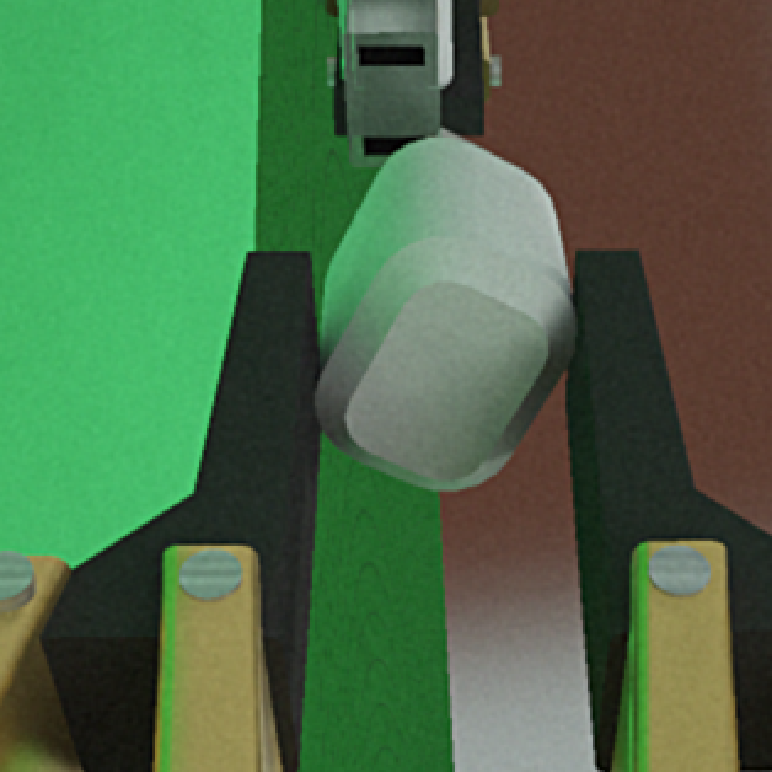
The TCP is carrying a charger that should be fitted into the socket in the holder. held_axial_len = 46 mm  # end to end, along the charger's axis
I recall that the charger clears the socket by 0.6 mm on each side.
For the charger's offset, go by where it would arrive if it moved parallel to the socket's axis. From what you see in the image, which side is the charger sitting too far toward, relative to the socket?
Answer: The right
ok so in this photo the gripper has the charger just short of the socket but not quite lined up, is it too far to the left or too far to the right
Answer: too far to the right
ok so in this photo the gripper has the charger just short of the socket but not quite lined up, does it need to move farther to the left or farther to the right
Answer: farther to the left
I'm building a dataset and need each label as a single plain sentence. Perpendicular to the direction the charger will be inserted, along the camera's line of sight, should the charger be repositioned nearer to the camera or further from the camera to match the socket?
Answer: It should be repositioned nearer to the camera.
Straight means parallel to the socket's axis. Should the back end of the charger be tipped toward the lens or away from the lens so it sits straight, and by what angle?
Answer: Away from the lens, 17°
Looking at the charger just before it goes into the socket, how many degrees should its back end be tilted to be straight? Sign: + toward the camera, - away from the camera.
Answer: -17°
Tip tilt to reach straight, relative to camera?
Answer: 17° toward the camera.
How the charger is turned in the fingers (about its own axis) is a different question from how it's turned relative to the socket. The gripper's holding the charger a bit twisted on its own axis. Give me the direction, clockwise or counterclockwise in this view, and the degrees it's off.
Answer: Clockwise, 28°
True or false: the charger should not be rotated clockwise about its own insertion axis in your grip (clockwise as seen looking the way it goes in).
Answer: True
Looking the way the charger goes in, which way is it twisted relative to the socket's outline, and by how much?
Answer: Clockwise, 28°
